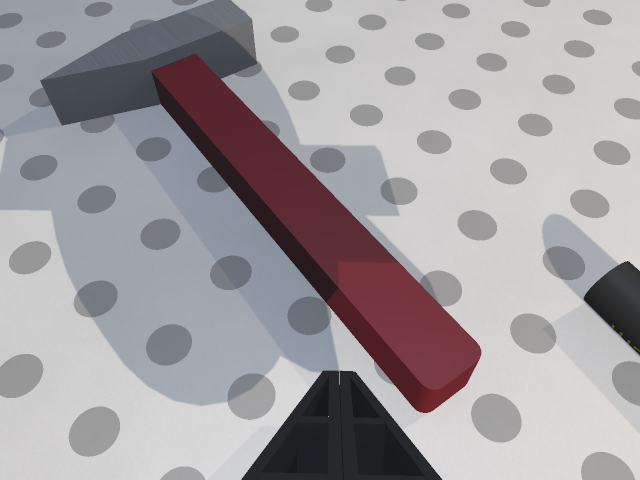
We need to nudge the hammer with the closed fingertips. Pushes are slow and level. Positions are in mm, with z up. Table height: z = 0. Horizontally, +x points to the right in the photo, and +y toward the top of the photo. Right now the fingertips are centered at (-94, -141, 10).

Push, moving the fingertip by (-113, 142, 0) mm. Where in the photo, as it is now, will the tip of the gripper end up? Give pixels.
(46, 47)

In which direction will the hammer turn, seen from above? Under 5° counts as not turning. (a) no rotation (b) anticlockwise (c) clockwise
c

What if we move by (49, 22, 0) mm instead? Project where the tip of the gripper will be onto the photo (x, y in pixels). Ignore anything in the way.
(520, 311)

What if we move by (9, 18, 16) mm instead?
(376, 291)

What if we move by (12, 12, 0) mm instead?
(384, 345)

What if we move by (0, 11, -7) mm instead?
(337, 359)

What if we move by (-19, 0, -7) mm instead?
(261, 401)
